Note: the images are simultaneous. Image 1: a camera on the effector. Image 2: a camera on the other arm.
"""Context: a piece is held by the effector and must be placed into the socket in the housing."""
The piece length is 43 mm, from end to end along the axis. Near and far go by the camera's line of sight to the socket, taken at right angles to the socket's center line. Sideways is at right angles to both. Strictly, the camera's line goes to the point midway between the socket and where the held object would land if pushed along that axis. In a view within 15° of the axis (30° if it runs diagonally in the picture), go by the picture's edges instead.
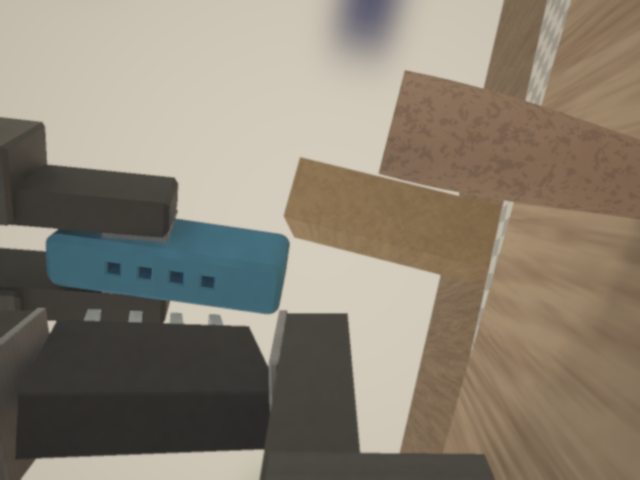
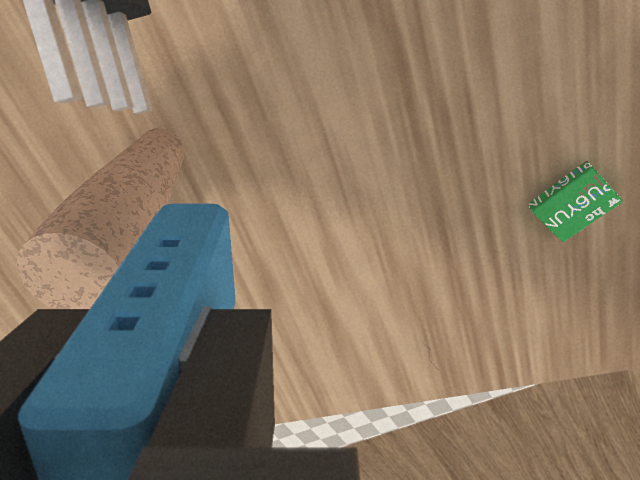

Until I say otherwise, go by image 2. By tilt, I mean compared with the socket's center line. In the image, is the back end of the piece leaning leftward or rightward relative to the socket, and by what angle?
Leftward, 7°
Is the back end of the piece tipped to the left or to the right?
left
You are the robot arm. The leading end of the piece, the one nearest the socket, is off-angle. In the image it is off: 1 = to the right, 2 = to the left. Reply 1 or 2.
1
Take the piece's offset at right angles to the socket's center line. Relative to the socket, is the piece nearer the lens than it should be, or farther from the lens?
Farther
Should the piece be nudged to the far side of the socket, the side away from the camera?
No
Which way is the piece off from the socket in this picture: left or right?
left
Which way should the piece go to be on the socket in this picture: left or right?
right
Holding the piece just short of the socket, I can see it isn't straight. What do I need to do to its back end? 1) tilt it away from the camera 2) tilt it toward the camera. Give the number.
2
